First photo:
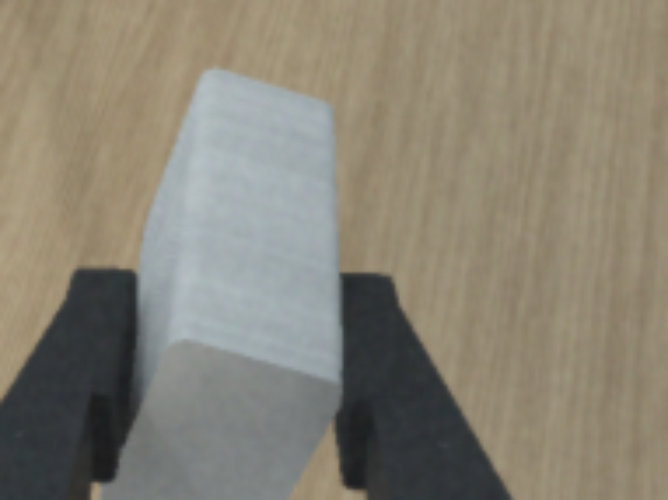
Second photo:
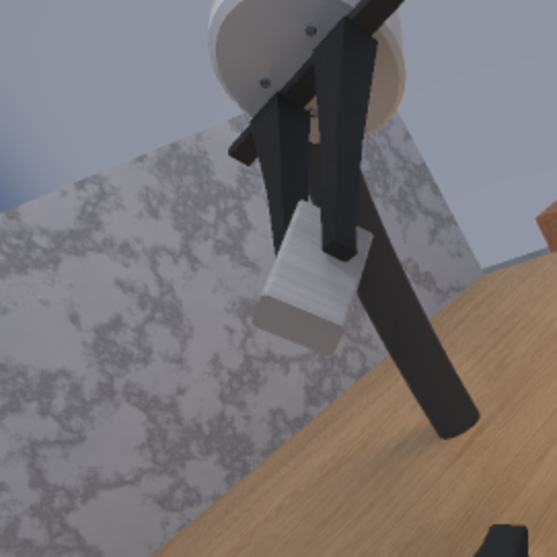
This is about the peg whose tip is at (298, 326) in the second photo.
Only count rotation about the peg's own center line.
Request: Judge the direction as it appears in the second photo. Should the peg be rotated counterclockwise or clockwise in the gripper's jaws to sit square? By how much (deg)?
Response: clockwise, 18°
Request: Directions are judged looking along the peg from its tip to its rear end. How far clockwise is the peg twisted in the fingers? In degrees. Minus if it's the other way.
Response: -18
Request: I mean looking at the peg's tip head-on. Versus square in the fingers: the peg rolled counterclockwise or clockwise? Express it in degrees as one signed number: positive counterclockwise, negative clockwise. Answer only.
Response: 18
